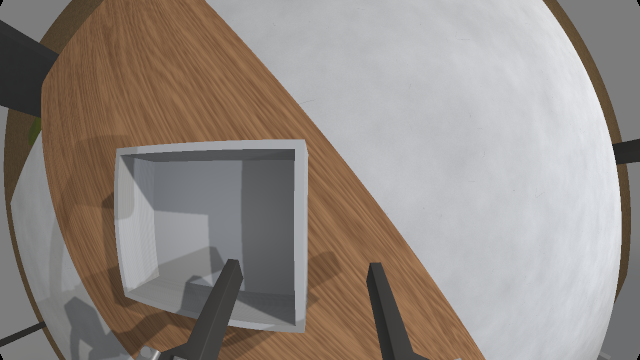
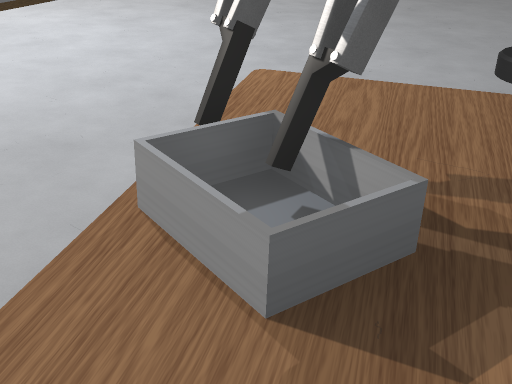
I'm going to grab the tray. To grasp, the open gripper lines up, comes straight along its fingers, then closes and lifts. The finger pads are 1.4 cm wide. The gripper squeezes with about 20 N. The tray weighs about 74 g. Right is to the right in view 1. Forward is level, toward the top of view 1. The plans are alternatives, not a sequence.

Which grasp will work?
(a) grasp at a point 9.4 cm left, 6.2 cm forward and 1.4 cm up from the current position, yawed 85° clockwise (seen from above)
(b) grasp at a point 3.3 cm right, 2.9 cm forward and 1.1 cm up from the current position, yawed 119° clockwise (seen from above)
(a)
